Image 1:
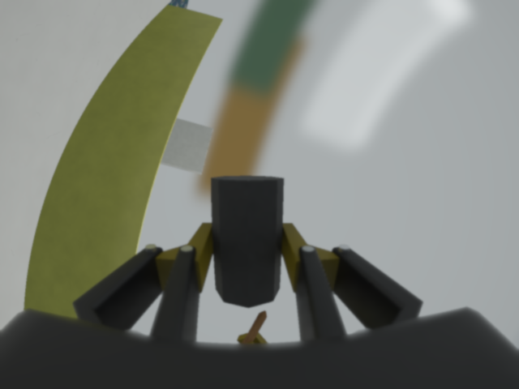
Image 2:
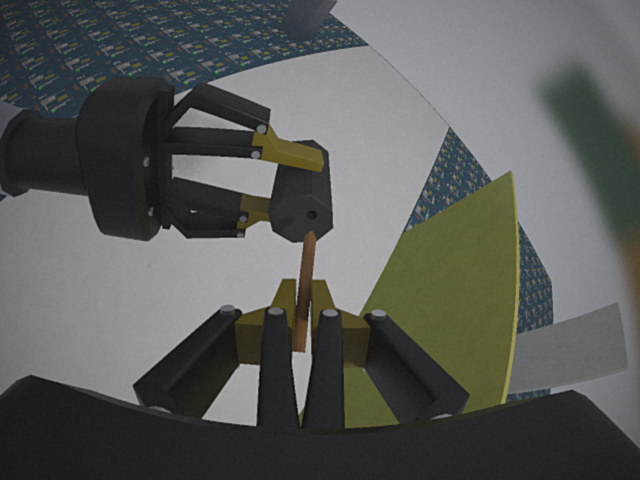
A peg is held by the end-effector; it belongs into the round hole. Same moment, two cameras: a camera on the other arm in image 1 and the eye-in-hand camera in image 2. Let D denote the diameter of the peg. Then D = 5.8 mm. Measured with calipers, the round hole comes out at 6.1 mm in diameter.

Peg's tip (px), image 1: [265, 311]
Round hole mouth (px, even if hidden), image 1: [258, 287]
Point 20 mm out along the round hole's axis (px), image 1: [257, 314]
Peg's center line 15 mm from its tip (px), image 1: [255, 327]
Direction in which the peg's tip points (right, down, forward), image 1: [0.38, -0.91, -0.13]
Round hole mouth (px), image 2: [311, 215]
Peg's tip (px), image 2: [310, 231]
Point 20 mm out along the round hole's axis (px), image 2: [311, 243]
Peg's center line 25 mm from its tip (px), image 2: [305, 284]
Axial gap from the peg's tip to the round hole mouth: 16.9 mm
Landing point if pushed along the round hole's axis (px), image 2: [311, 208]
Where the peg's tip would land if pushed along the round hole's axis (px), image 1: [265, 288]

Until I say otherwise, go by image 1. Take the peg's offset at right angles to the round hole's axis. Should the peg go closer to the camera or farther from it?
Farther

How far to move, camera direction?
1.1 mm away from the camera.

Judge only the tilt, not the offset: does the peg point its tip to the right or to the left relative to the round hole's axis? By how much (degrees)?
Right, 22 degrees

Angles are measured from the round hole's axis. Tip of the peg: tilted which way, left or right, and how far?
22° to the right
